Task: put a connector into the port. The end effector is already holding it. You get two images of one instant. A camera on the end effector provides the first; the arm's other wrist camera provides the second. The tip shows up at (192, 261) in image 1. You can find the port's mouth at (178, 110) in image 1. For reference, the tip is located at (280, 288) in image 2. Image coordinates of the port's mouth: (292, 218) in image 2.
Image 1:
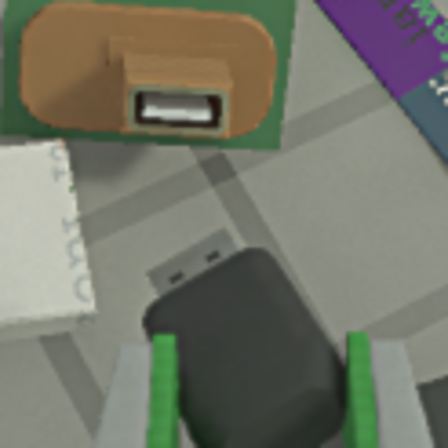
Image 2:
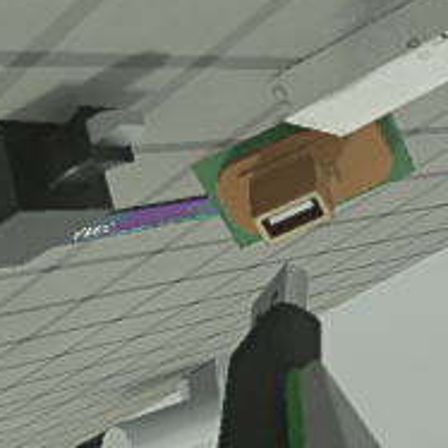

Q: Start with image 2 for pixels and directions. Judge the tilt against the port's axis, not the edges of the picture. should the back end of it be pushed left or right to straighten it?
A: right

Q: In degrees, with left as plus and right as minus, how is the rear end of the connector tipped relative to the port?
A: +7°

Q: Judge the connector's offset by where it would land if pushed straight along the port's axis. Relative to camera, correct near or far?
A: Far

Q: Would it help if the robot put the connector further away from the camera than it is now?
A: Yes

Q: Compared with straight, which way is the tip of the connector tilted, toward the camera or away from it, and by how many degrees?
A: Toward the camera, 3°

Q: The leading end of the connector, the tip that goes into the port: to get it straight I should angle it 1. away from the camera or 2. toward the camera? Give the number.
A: 1

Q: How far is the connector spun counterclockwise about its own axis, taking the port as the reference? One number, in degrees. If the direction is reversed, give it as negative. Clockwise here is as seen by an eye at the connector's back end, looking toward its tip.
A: +33

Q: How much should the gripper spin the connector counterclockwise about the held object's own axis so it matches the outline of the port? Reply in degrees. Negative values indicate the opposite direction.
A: -33

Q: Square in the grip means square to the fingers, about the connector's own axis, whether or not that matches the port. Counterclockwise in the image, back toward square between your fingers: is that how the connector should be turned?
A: No

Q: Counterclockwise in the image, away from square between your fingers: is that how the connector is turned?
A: Yes
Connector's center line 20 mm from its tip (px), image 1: (230, 332)
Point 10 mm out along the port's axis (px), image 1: (183, 133)
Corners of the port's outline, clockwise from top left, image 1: (136, 90), (223, 95), (219, 129), (133, 124)
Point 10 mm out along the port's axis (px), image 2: (296, 249)
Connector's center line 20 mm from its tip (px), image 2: (271, 383)
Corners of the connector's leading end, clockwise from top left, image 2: (286, 259), (309, 271), (273, 316), (251, 304)
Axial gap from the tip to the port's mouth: 3.17 cm
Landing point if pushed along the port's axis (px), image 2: (271, 182)
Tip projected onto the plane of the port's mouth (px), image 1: (174, 171)

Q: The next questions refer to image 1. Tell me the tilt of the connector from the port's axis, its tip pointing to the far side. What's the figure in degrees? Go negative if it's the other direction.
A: -2
